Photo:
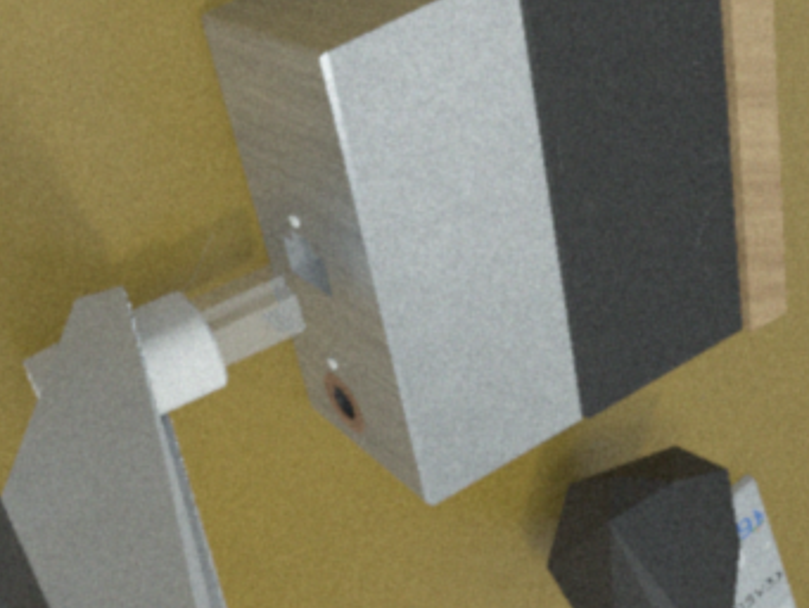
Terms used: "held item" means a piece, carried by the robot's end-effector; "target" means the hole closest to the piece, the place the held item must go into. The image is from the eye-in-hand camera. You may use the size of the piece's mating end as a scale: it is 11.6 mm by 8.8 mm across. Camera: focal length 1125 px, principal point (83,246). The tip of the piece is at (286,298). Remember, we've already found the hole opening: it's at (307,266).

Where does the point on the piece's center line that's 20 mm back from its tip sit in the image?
(174,348)

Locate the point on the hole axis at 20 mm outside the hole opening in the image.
(202,320)

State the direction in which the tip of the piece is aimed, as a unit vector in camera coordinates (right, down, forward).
[0.91, -0.40, 0.11]

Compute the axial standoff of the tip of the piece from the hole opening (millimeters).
5.9 mm

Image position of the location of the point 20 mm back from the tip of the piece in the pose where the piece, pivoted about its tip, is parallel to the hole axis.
(179,353)

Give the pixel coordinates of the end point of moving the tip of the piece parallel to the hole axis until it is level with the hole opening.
(316,282)

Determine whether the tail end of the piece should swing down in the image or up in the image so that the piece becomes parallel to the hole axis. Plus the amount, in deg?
down, 3 deg

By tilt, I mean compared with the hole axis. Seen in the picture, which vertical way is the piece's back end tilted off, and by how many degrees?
Up, 3°

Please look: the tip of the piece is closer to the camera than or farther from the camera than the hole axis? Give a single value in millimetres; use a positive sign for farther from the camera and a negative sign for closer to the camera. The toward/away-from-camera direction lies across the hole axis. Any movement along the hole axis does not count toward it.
-0.2

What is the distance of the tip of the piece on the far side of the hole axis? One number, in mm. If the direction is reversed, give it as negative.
-0.2

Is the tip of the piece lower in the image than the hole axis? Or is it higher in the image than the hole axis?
lower

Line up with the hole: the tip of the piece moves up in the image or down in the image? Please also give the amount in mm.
up, 3.0 mm

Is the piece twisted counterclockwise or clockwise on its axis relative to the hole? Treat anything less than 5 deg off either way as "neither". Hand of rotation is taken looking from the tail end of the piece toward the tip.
neither

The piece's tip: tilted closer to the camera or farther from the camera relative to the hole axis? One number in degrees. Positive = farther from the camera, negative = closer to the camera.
-5
